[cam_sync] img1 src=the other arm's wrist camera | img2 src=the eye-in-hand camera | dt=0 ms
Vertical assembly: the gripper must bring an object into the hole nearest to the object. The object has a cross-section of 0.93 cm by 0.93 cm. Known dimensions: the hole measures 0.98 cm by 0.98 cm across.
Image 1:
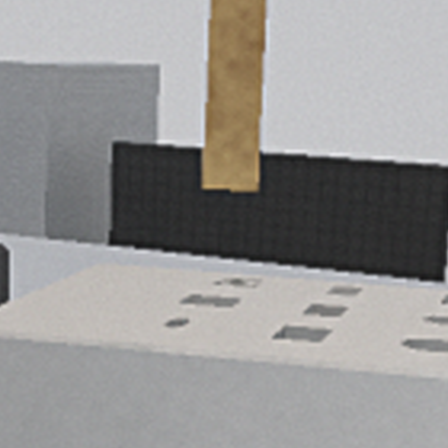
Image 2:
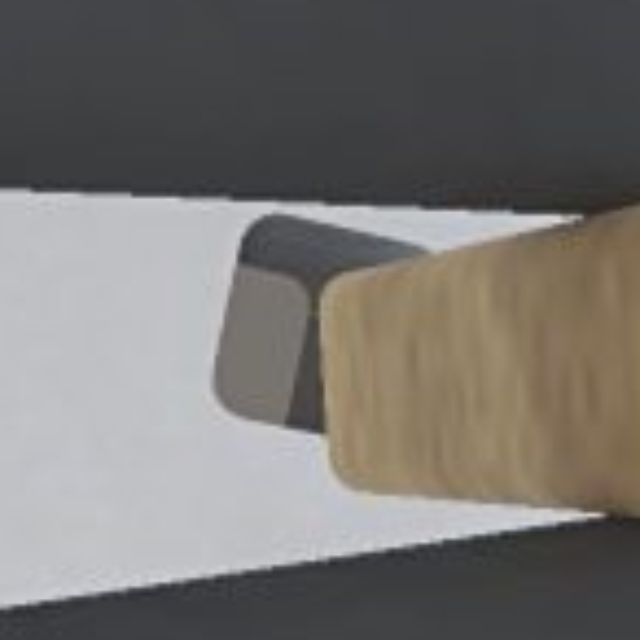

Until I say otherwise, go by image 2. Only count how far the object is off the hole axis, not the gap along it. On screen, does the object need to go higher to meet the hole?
Yes
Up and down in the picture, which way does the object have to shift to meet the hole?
Up
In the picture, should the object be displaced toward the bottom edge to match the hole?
No
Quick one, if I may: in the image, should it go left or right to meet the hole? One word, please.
left
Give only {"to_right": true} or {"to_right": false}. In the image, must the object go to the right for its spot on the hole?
{"to_right": false}
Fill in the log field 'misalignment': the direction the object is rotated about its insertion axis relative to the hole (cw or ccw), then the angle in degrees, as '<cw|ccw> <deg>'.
ccw 16
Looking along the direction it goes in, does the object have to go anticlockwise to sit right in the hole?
No
